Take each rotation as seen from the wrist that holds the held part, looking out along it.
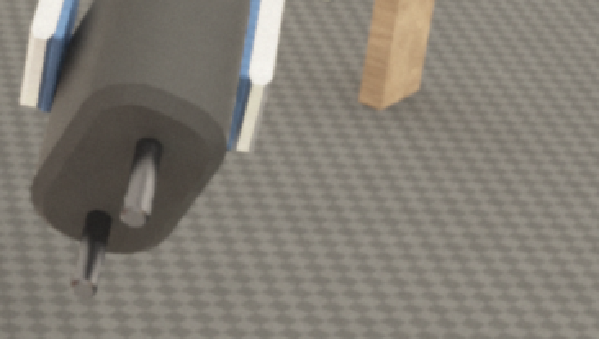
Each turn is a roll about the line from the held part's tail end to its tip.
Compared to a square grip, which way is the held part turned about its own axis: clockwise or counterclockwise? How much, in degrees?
17° counterclockwise
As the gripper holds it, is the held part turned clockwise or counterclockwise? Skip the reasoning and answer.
Counterclockwise
